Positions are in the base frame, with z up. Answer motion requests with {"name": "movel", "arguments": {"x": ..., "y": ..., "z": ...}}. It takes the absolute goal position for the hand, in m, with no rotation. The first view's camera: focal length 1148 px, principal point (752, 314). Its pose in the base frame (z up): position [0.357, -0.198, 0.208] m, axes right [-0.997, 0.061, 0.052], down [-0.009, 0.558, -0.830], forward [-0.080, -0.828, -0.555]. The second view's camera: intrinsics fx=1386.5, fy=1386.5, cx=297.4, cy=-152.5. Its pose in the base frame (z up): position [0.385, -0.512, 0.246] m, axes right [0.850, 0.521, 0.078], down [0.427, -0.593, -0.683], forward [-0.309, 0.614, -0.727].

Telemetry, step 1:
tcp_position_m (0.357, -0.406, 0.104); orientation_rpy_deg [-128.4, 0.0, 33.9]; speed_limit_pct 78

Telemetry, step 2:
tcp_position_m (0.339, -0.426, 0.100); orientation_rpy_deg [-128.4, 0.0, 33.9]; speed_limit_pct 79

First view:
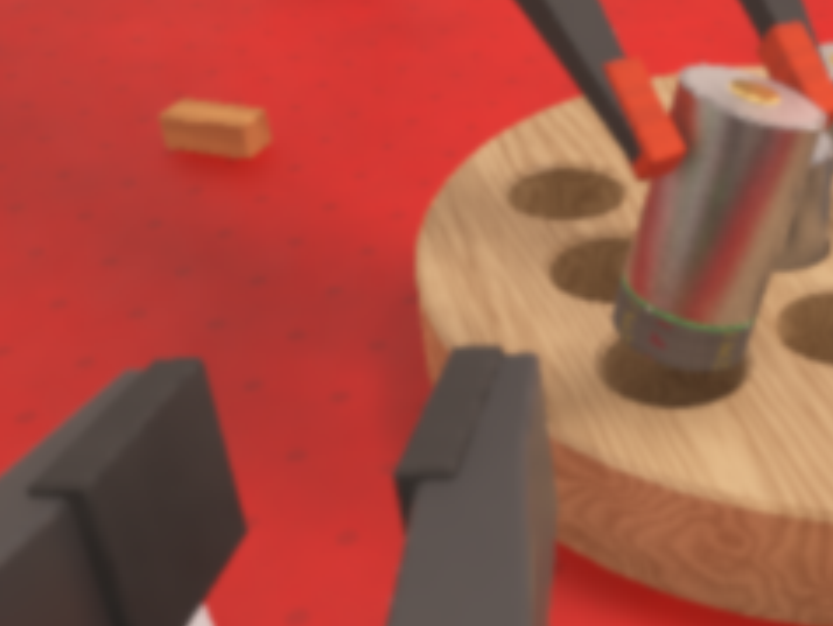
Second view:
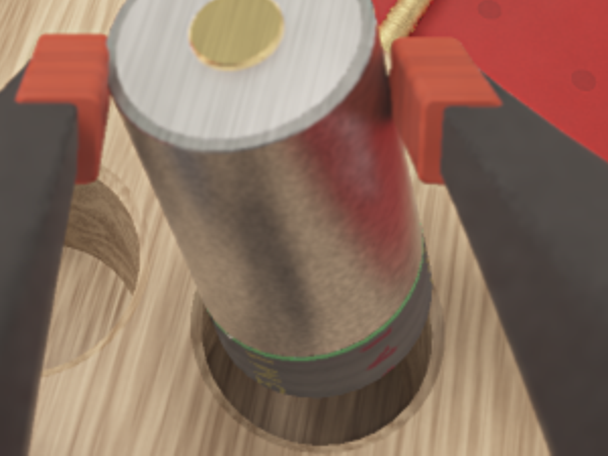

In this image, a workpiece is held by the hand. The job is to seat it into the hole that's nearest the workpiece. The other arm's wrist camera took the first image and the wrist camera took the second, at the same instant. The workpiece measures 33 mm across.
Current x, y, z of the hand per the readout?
(0.339, -0.426, 0.100)

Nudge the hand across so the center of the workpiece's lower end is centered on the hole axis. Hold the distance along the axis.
{"name": "movel", "arguments": {"x": 0.340, "y": -0.427, "z": 0.100}}
